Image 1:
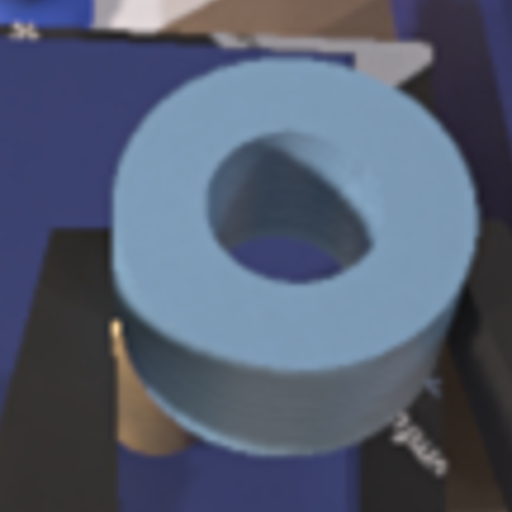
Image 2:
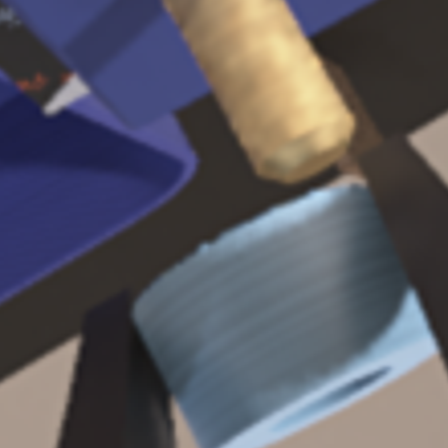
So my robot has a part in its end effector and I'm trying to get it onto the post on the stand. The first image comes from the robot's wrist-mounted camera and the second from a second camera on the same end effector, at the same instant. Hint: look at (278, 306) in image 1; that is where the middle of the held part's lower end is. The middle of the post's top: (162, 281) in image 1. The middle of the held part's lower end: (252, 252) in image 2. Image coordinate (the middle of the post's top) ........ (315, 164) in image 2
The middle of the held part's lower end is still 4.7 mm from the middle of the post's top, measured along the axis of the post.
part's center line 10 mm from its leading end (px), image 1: (290, 228)
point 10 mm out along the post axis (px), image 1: (164, 206)
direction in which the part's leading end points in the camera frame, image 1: [0.00, 0.50, 0.86]
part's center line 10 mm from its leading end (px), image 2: (314, 367)
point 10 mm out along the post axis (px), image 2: (376, 271)
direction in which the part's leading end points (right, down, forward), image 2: [-0.43, -0.82, 0.37]
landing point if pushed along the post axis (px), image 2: (224, 200)
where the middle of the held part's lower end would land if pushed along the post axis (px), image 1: (273, 338)
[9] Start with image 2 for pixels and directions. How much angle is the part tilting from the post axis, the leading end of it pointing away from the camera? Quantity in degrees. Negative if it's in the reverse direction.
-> 0.0
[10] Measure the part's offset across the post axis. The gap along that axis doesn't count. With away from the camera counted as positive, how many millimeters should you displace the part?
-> 3.7 mm
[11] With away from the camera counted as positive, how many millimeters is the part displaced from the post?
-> -3.7 mm
